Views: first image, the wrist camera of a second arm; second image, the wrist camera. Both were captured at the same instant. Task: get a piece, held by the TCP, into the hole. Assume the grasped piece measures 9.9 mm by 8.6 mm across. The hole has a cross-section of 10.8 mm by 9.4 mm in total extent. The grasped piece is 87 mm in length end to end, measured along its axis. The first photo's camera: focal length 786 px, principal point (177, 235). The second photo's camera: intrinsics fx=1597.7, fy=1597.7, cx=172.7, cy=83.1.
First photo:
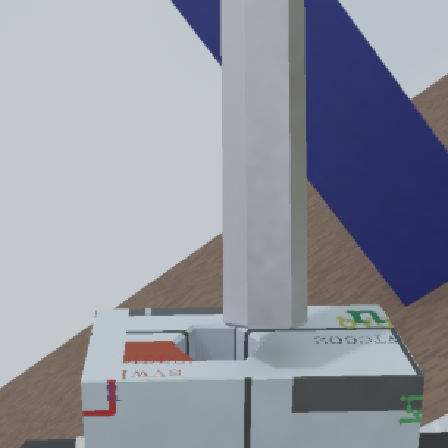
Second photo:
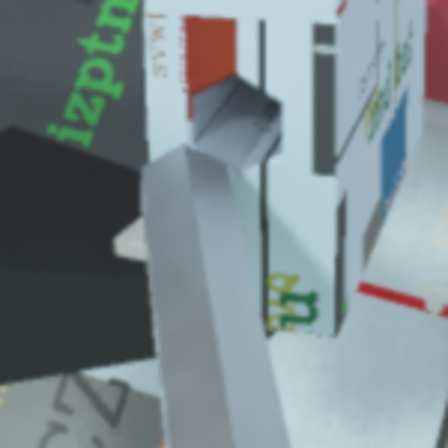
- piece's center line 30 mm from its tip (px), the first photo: (263, 71)
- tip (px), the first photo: (265, 326)
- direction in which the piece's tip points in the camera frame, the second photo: [-0.06, -0.35, 0.93]
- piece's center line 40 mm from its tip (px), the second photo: (218, 398)
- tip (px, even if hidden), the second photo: (184, 186)
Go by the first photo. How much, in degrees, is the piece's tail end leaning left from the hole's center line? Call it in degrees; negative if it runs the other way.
1
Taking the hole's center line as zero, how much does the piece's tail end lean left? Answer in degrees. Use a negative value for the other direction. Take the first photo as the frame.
1
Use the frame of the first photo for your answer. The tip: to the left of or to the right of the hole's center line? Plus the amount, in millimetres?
right, 5.7 mm
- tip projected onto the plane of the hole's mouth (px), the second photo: (195, 171)
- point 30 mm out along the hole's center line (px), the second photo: (145, 254)
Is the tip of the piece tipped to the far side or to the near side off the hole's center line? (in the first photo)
near side
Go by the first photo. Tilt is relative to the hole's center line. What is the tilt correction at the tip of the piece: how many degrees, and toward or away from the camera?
20° away from the camera
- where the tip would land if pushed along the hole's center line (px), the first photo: (264, 357)
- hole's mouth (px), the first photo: (218, 341)
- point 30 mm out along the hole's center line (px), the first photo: (218, 99)
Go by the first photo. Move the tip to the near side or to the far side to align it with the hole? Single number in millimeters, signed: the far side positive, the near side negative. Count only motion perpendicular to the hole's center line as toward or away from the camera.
3.9
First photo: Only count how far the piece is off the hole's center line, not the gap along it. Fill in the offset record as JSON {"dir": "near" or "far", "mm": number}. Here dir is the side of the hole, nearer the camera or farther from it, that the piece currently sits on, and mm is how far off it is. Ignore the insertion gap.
{"dir": "near", "mm": 3.9}
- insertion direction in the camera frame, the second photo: [0.29, -0.34, 0.90]
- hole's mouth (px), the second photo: (235, 126)
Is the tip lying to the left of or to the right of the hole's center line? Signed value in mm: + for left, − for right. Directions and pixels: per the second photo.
4.2
